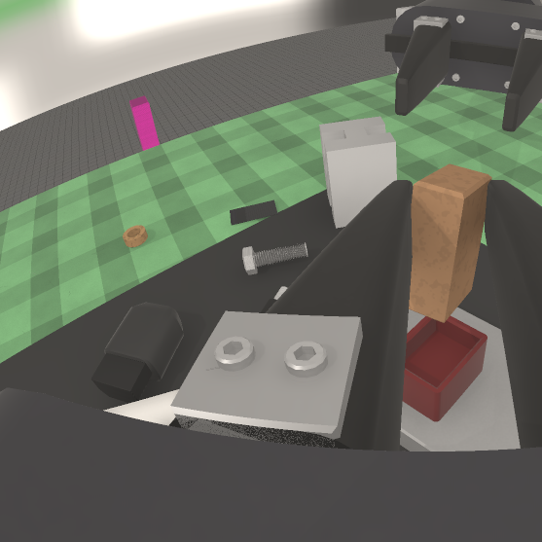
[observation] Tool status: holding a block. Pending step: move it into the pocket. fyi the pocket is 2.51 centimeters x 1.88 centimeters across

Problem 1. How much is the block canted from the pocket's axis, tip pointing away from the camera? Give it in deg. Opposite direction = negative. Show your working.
Tip at [437, 299]
30 mm back along its center line: [450, 208]
If it were straight, that would be at [439, 218]
The difference has a component of 11.7 px further from the camera
At about 2.17 px/mm, that's 11.7 / 2.17 = 5.4 mm
Its tail end leans asin(5.4 / 30) = 10° that way, so its tip points nearer to the camera
Answer: -10
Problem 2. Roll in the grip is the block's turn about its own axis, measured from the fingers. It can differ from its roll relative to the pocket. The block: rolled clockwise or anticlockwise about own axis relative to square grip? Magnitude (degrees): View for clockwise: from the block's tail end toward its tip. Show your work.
Across its tip, its midline runs from [419, 293] to [455, 306]
Square in the fingers, that would run from [417, 298] to [457, 301]
So it's rolled about 26° clockwise
Answer: clockwise, 26 degrees
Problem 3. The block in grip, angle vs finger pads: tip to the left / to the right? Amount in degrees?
left, 7 degrees
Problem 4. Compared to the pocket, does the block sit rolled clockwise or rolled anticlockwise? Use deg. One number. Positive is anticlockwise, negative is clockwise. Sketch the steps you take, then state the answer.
Across its tip, its midline runs from [419, 293] to [455, 306]
Matched to the pocket, that would run from [421, 291] to [453, 308]
So it's rolled about 10° anticlockwise
Answer: 10
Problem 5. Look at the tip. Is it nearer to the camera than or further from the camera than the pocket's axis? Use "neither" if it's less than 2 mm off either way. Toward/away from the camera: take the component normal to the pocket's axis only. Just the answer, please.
neither
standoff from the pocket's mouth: 23.0 mm
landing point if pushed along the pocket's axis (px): [435, 347]
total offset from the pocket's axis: 0.2 mm
